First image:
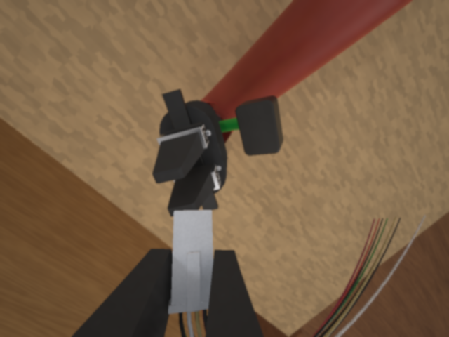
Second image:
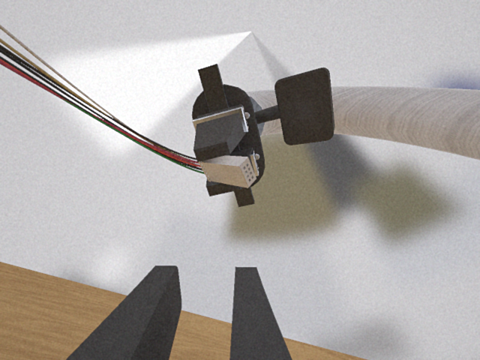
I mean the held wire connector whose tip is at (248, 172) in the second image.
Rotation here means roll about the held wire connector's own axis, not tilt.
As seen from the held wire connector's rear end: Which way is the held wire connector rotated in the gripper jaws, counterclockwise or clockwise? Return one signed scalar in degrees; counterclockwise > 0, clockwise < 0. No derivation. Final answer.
-13

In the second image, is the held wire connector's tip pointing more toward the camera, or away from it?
Toward
